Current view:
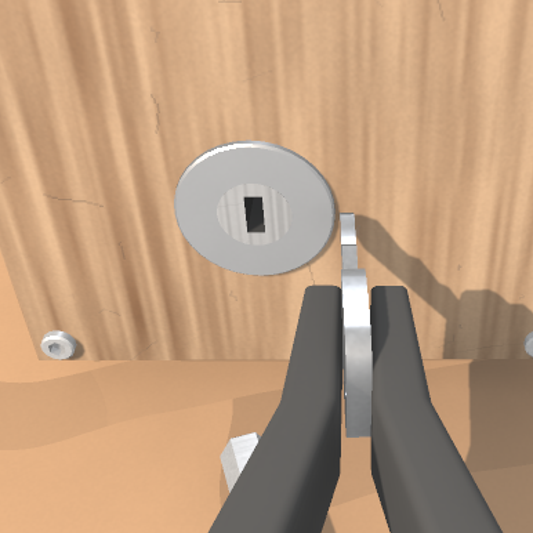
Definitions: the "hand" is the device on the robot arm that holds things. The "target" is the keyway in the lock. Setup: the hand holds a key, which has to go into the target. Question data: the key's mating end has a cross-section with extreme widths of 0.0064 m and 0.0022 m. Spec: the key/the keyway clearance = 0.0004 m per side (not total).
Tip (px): [346, 217]
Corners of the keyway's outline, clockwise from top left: [243, 196], [262, 196], [265, 232], [247, 232]
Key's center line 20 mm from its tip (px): [351, 296]
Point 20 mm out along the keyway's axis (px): [241, 293]
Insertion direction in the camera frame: [-0.01, -0.64, 0.77]
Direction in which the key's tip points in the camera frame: [-0.06, -0.65, 0.76]
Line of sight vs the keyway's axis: 36 degrees
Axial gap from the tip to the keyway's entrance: 0.2 mm
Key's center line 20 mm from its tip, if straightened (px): [345, 296]
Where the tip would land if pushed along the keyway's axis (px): [346, 216]
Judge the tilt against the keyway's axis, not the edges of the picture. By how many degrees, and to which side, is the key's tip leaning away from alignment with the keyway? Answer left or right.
3 degrees, left
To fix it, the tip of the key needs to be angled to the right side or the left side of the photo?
It needs to be angled to the right side.
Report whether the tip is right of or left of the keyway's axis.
Right
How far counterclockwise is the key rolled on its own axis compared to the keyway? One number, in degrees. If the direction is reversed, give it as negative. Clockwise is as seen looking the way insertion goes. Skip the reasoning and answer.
0
